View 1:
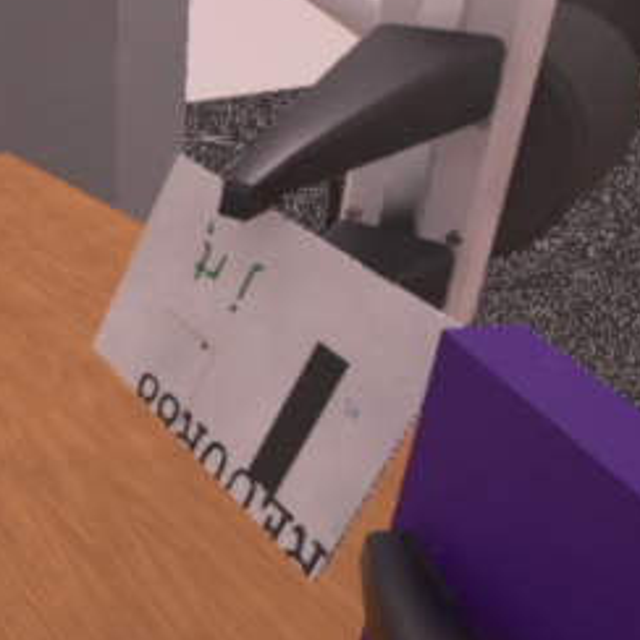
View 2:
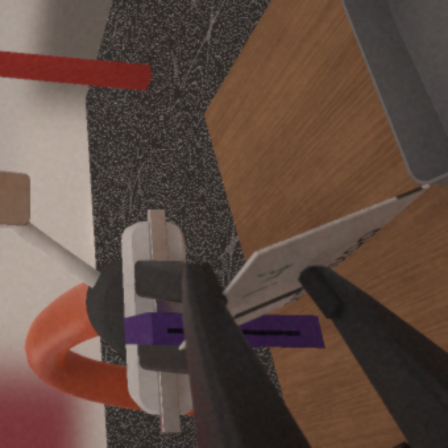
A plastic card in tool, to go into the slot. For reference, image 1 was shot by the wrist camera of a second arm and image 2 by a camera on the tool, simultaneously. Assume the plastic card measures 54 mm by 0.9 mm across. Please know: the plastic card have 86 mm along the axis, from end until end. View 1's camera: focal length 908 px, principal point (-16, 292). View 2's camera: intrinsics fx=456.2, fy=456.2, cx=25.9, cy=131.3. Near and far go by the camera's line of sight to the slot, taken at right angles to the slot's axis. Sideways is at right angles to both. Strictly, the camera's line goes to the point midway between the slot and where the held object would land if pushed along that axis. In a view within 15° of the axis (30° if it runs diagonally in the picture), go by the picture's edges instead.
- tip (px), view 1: (387, 463)
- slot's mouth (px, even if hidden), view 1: (431, 505)
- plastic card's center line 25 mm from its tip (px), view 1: (293, 385)
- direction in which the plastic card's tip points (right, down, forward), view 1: [0.38, 0.46, -0.80]
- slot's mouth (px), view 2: (233, 332)
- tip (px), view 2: (238, 323)
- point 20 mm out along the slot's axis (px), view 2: (255, 330)
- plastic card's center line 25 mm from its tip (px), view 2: (261, 301)
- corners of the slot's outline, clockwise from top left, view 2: (168, 328), (298, 330), (300, 335), (168, 333)
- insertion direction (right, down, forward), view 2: [0.00, 0.42, 0.91]
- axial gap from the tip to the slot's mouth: 9.6 mm
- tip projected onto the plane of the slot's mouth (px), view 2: (229, 324)
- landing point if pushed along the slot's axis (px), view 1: (417, 499)
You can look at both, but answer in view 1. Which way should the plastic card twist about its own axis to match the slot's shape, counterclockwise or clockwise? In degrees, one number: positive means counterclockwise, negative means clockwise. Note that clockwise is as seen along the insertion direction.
-21
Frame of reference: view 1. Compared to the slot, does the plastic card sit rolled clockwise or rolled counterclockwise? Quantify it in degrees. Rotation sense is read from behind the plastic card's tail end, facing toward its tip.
21° counterclockwise
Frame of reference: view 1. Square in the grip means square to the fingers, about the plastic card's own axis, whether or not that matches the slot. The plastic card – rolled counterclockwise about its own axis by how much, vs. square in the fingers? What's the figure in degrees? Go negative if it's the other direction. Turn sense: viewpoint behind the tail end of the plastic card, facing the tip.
20
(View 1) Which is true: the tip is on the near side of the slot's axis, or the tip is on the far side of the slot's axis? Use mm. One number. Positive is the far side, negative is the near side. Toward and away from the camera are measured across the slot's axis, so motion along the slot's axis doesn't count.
-2.9
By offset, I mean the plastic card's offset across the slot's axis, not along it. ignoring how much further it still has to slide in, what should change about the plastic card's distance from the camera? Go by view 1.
make it farther
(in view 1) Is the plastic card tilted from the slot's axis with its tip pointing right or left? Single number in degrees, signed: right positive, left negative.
9
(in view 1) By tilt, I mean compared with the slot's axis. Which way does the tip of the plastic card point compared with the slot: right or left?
Right
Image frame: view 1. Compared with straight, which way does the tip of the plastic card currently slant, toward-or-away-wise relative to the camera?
Away from the camera
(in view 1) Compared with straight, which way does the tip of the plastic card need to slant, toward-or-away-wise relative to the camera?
Toward the camera
